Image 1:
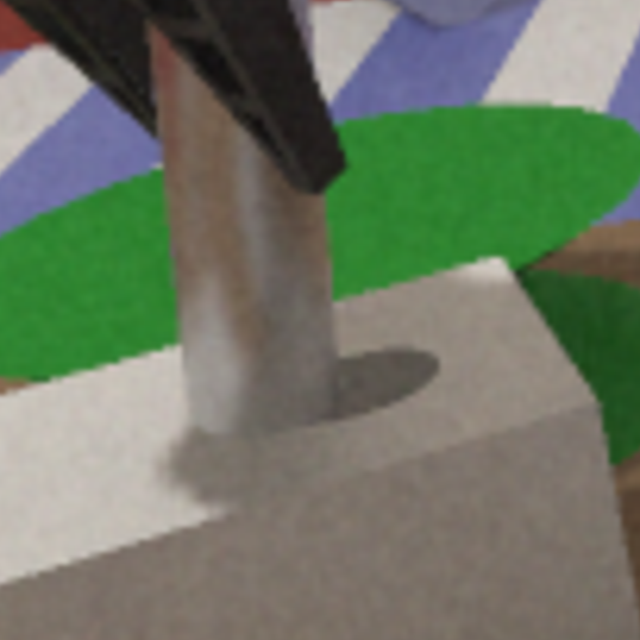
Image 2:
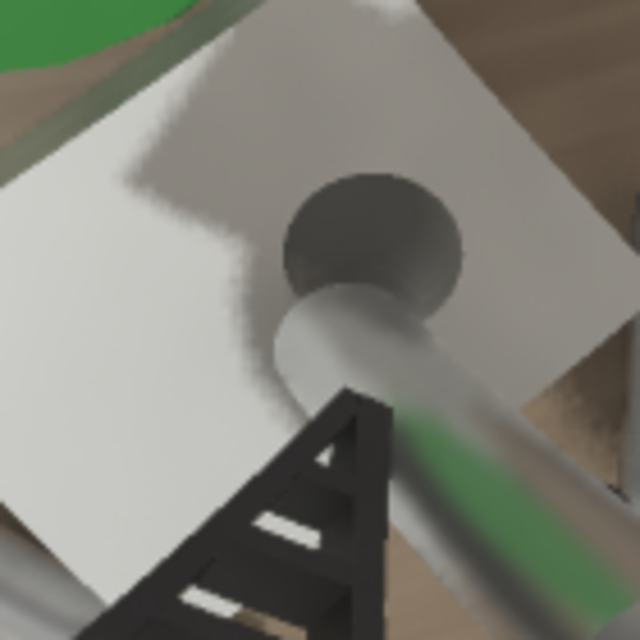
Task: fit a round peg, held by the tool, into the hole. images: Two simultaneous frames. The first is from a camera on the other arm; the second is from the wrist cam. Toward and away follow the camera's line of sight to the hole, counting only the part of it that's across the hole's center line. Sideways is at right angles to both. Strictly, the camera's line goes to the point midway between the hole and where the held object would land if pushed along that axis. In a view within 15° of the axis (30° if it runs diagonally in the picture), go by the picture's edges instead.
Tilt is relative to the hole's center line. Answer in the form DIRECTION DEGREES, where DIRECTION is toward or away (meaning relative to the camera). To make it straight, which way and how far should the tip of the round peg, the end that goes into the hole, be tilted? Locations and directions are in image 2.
away 10.7
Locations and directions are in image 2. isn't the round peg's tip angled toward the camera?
yes
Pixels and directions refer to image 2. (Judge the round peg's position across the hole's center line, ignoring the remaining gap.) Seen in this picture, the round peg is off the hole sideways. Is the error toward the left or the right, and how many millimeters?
Toward the left, 7.0 mm
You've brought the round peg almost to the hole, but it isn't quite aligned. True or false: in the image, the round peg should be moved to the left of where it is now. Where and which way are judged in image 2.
False
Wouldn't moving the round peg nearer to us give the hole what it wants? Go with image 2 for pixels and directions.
Yes
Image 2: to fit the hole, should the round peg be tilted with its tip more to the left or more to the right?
right
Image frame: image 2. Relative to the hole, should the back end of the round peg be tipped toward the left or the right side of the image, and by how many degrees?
Toward the left side, 8.5 degrees
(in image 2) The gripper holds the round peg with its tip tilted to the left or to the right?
The tip is tilted to the left.
